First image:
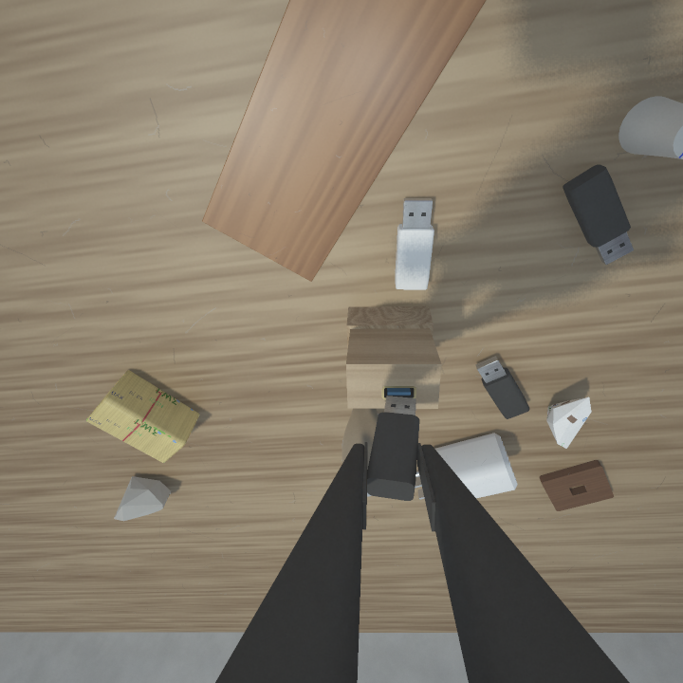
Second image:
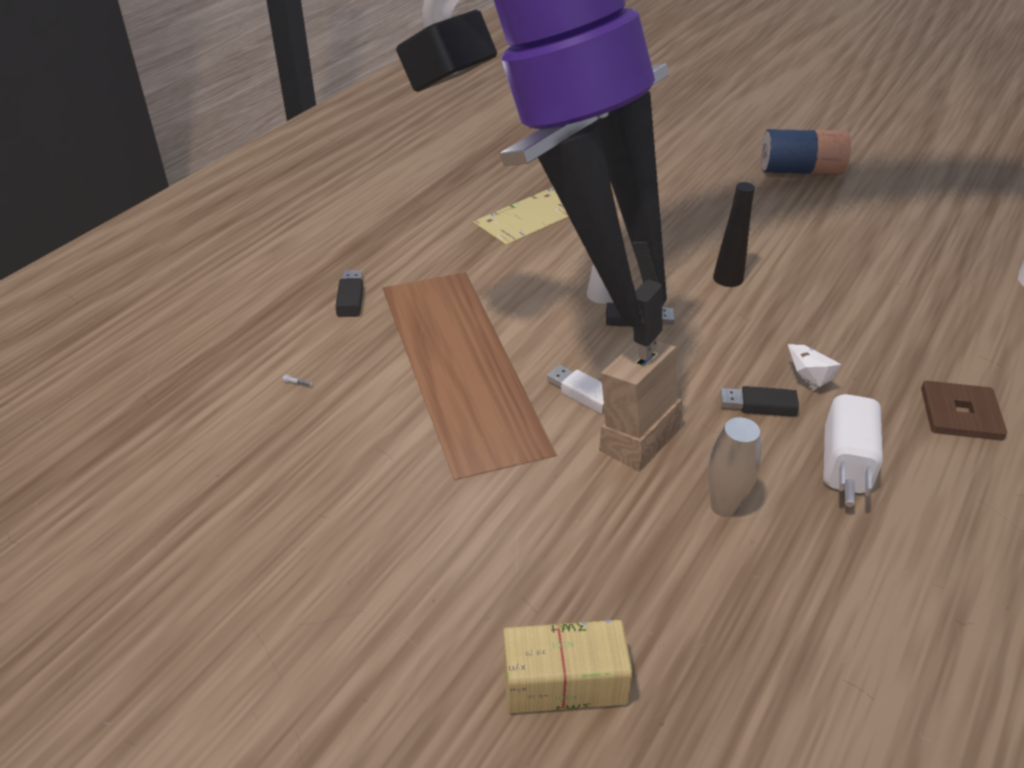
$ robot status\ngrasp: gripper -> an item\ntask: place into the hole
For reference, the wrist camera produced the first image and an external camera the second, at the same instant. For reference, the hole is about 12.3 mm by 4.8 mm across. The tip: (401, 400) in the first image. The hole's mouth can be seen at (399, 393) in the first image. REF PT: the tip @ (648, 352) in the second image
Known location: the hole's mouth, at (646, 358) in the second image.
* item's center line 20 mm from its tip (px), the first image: (396, 437)
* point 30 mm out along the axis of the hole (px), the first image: (404, 441)
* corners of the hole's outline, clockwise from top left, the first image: (384, 388), (414, 388), (413, 397), (384, 397)
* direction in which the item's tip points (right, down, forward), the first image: [0.20, -0.52, 0.83]
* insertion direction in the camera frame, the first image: [0.06, -0.41, 0.91]
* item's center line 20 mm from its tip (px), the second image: (647, 324)
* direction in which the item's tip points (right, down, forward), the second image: [0.13, 0.68, 0.73]
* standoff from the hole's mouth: 4 mm
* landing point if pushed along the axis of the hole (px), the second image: (648, 358)
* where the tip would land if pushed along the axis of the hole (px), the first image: (400, 395)
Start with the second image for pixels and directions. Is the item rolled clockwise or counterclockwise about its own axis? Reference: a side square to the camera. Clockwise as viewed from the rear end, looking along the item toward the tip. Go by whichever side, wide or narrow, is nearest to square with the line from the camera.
clockwise
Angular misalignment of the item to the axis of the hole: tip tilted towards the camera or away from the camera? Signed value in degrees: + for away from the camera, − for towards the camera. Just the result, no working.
+11.0
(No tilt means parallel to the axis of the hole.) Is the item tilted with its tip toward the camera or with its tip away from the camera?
It's tilted 11.0° with its tip away from the camera.
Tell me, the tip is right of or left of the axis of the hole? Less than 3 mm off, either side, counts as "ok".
ok
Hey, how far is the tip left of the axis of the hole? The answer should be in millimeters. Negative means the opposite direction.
-1
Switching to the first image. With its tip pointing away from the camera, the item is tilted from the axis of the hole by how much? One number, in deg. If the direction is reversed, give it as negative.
-6.0
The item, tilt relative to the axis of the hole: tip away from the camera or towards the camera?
towards
